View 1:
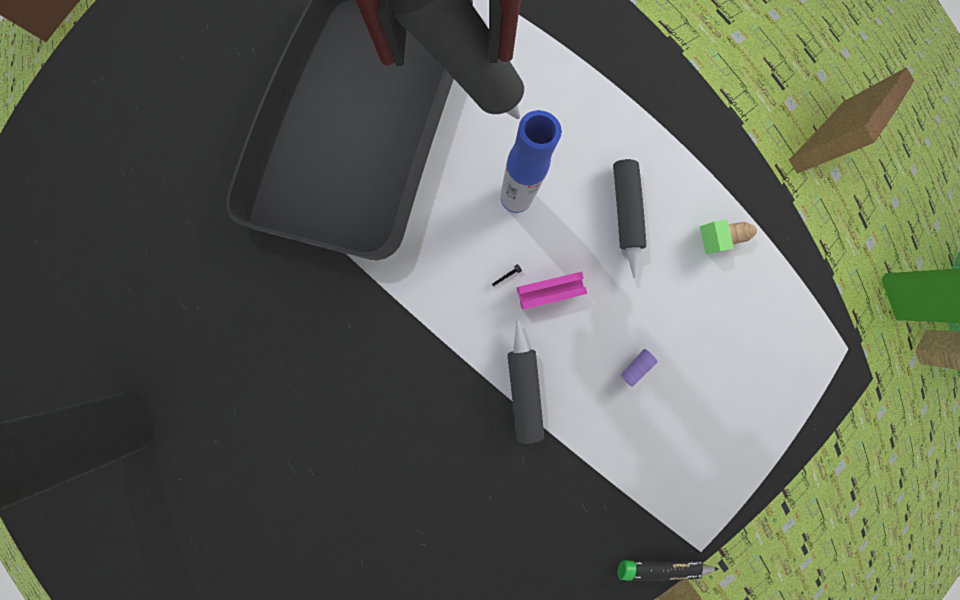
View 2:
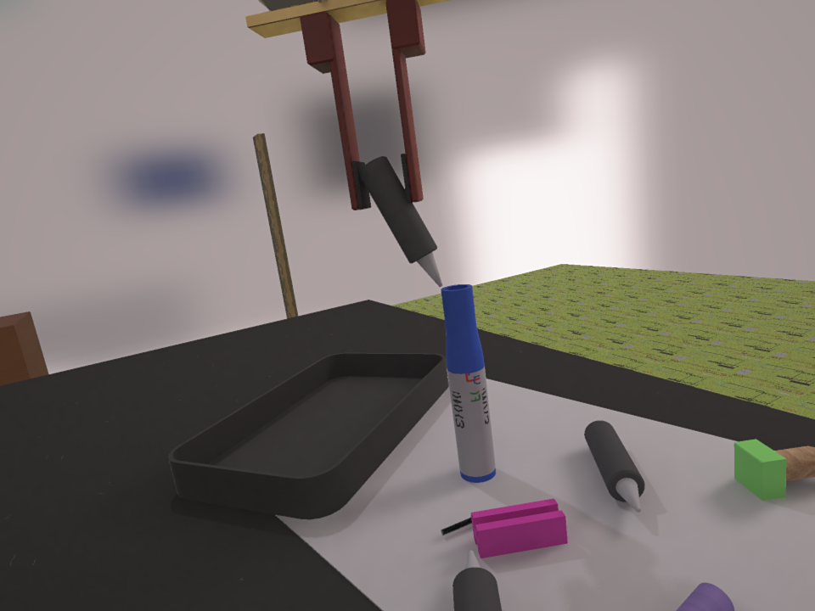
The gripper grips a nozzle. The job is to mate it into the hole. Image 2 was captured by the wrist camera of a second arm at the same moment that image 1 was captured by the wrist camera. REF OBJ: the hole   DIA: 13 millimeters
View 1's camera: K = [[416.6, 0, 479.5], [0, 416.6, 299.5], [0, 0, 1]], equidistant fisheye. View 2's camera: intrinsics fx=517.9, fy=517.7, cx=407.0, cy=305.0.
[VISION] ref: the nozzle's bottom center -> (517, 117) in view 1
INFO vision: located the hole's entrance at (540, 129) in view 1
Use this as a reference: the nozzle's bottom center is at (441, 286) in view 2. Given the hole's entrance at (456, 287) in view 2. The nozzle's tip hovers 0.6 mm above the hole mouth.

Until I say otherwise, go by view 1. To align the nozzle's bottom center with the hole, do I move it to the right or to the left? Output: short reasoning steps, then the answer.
Bottom at (517, 117), hole at (540, 129)
Gap along the axis ≈ 0.6 mm
Pushed straight in, it lands at (517, 117)
Its miss has a component of 24.8 px to the left
Scale that way ≈ 2.48 px/mm
Offset = 24.8 / 2.48 = 10.0 mm
So: right

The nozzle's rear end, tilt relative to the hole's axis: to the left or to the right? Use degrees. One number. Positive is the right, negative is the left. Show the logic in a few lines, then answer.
Bottom at (517, 117)
50 mm back along its center line: (465, 48)
If it were straight, that would be at (532, 48)
The difference has a component of 65.2 px to the left
At about 3.34 px/mm, that's 65.2 / 3.34 = 19.5 mm
Its rear end leans asin(19.5 / 50) = 23° that way, so its bottom points to the right
So: -23

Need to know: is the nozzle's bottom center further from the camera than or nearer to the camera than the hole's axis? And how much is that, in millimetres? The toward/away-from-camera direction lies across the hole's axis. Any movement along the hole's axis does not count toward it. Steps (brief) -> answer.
View 1: bottom at (517, 117), hole at (540, 129)
View 2: bottom at (441, 286), hole at (456, 287)
Let g be the gap along the axis, d the offset away from view 1's camera, and s the offset to the right in view 1
s ≈ -10.0 mm
In view 1 it looks 1.8 mm out along the axis: 0.42 g + 0.9 d + 0.06 s = 1.8
In view 2 it looks 1.6 mm out along the axis: 0.98 g + 0.17 d - 0.07 s = 1.6
Solving: g = 0.5 mm, d = 2.4 mm
So: 2.4 mm further
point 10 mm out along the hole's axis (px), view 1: (543, 119)
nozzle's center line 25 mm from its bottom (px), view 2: (419, 248)
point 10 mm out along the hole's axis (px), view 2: (454, 269)
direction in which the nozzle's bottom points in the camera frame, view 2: [0.50, 0.86, 0.07]
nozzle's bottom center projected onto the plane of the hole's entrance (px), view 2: (441, 287)
